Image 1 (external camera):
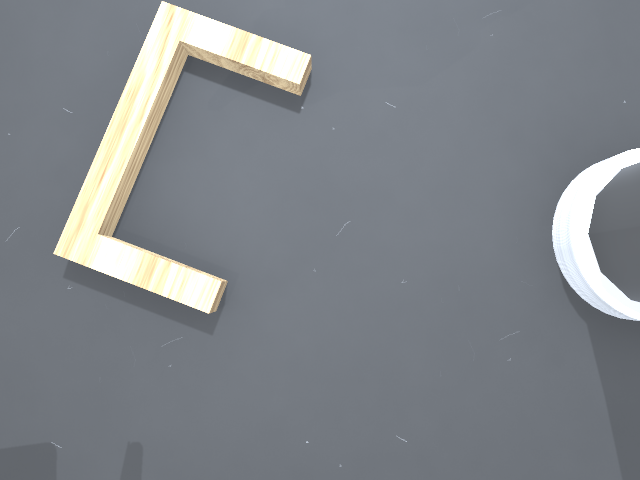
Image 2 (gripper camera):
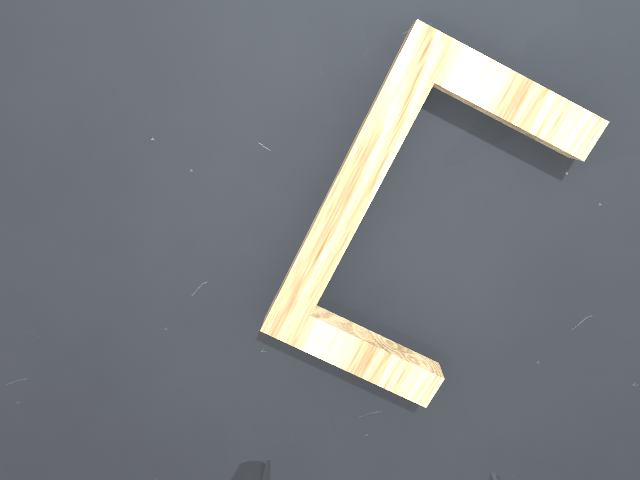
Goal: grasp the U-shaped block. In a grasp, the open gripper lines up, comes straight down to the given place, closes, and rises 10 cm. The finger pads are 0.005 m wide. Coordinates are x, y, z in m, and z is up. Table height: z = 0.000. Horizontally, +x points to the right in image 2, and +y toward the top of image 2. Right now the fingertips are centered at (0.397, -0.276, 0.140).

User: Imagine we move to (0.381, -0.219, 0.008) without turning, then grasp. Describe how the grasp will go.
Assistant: A finger hits the U-shaped block on the way in.

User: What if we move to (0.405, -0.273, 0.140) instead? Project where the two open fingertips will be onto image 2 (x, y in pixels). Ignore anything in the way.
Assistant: (309, 454) and (530, 467)

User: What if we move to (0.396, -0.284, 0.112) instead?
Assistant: (282, 416) and (448, 424)

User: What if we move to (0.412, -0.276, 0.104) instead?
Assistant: (344, 372) and (504, 380)
